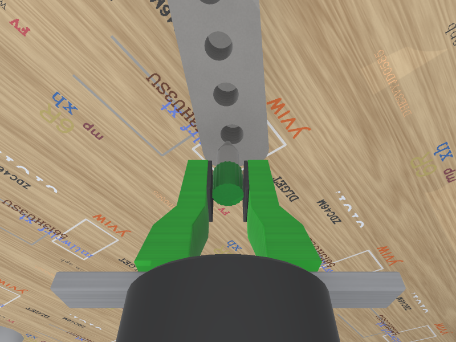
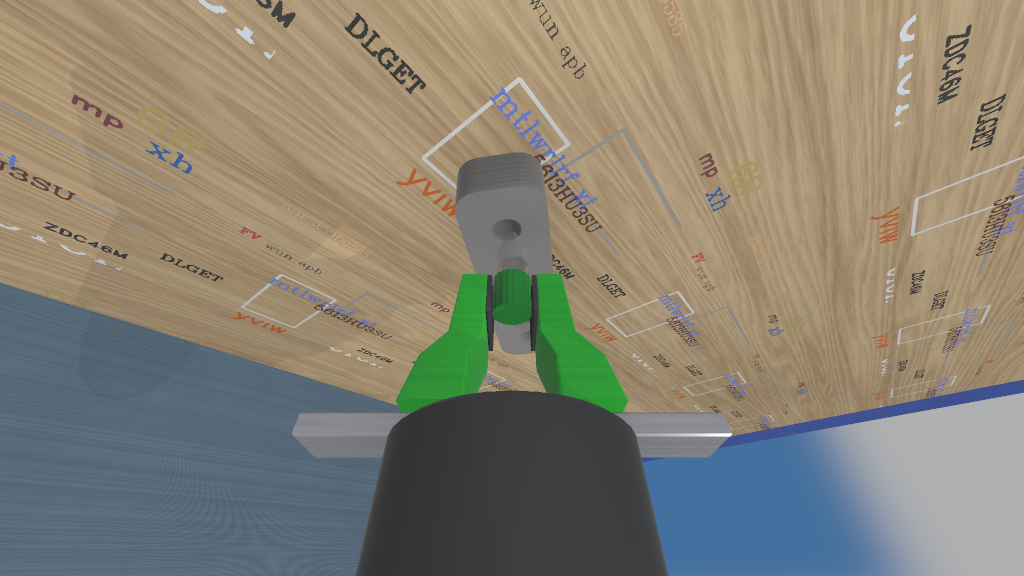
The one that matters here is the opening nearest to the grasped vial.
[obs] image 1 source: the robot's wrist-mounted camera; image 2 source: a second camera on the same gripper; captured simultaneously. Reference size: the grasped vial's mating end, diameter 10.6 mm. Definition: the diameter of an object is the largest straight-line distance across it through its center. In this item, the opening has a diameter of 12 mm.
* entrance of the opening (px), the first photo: (232, 134)
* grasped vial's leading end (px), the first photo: (227, 142)
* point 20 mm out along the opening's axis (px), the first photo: (230, 157)
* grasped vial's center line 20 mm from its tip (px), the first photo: (227, 167)
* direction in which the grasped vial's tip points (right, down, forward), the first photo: [0.00, -0.64, 0.77]
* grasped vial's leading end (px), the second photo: (512, 233)
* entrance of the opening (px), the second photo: (506, 230)
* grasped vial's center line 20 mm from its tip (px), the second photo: (512, 273)
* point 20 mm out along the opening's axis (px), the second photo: (508, 268)
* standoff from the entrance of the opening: 4.3 mm
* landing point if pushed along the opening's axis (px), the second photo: (511, 225)
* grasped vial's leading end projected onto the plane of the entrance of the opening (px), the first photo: (228, 138)

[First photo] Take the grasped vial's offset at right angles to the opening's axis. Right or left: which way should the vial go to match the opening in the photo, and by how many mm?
Right, 2.0 mm

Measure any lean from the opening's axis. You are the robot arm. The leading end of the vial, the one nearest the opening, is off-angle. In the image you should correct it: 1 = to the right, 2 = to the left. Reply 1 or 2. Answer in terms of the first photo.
1

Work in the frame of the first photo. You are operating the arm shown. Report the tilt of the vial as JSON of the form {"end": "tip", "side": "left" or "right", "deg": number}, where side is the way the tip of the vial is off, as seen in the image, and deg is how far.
{"end": "tip", "side": "left", "deg": 2}

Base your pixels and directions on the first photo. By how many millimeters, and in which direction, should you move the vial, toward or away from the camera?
2.5 mm toward the camera

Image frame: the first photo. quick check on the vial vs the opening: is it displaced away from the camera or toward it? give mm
away from the camera, 2.5 mm

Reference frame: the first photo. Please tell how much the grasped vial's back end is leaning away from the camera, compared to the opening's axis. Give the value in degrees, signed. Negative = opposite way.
0

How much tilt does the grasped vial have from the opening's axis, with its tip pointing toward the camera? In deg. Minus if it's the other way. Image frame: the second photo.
-1
